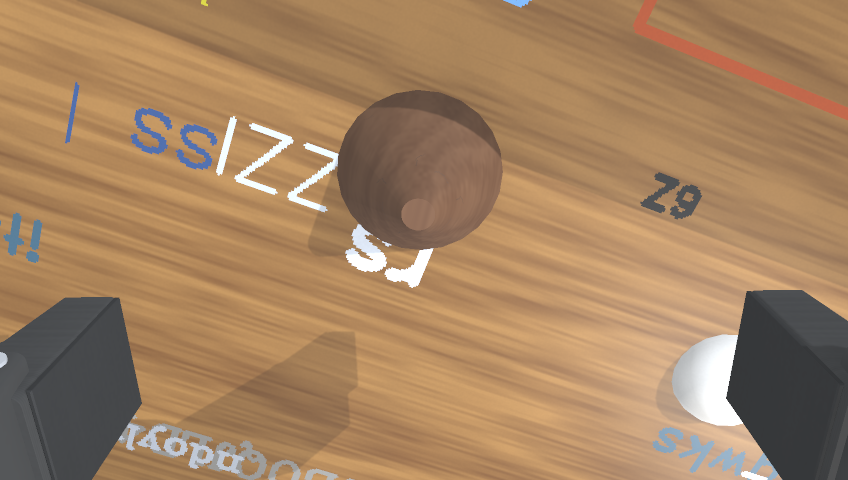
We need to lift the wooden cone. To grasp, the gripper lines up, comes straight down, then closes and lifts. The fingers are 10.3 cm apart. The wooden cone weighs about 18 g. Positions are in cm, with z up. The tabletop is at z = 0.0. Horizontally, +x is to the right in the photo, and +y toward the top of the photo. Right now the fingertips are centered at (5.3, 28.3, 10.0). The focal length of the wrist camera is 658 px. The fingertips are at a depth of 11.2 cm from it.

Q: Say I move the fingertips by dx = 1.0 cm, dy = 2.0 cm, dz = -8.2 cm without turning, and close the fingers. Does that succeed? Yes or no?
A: No
